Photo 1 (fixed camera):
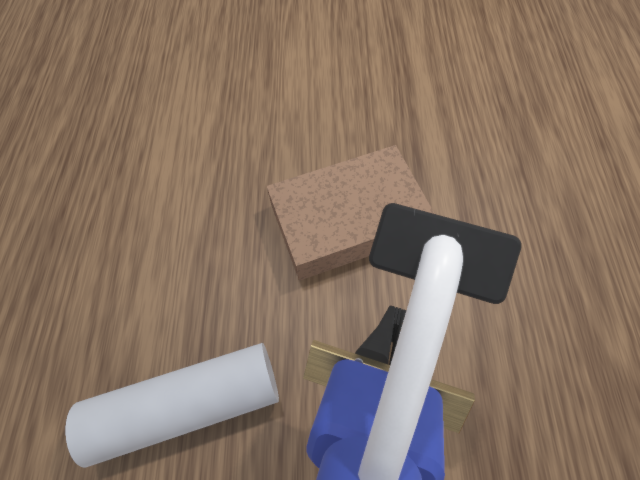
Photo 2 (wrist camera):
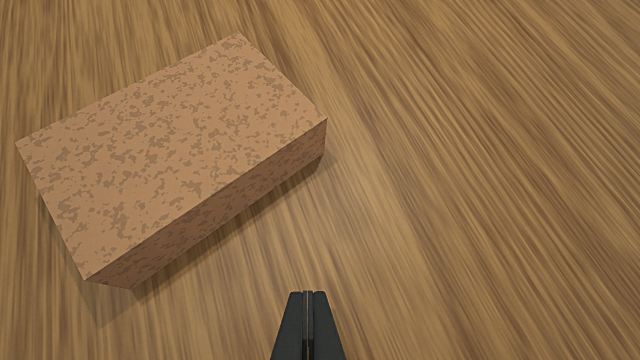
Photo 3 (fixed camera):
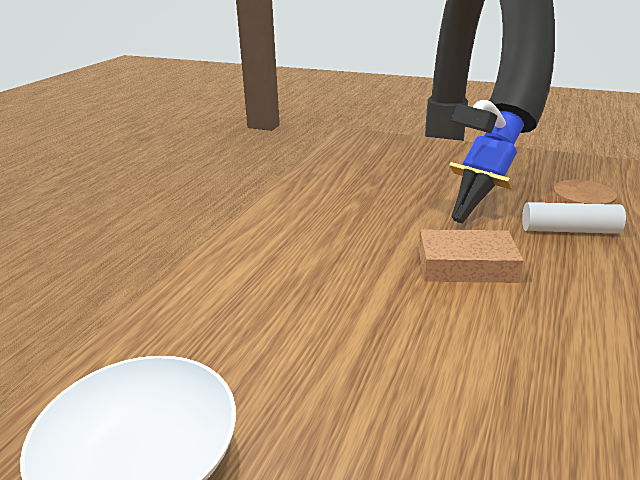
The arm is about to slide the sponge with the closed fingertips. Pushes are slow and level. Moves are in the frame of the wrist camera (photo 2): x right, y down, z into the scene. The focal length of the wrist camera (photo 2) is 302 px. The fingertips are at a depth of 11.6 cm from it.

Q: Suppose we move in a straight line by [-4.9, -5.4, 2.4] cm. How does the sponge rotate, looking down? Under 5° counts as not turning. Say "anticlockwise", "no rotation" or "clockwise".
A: no rotation

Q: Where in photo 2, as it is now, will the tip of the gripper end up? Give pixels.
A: [203, 167]

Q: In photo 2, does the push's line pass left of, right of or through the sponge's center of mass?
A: Through it

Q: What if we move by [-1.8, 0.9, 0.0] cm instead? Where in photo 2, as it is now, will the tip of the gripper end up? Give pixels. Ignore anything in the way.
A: [261, 328]
